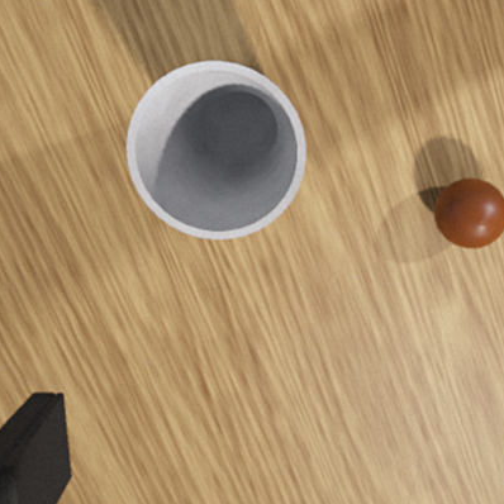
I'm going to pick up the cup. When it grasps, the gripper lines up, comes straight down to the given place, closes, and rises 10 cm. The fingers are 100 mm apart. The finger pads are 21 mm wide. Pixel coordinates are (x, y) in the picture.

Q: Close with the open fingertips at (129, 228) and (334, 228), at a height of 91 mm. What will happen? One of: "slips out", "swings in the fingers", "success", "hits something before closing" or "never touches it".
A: slips out
